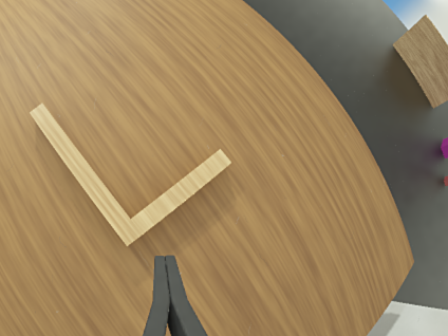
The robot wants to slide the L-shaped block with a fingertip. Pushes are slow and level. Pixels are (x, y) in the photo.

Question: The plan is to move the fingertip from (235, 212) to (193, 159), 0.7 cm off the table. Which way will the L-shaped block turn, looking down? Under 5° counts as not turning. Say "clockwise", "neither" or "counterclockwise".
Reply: counterclockwise
